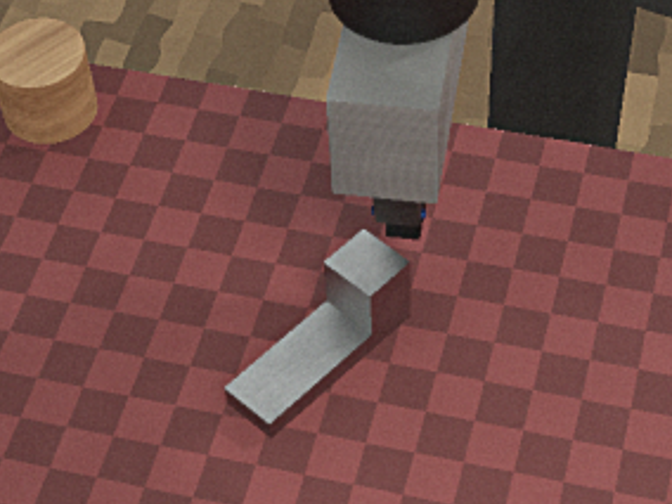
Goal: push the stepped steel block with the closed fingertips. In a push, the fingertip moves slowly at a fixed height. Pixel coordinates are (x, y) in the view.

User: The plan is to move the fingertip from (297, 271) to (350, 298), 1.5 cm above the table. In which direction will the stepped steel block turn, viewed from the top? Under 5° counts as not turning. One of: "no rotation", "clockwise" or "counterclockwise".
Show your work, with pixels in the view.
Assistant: In the view, it goes mostly right.
The center of mass is at (338, 323).
The push's line passes above the center of mass.
Pushing right, above the center of mass, turns it clockwise.
Answer: clockwise
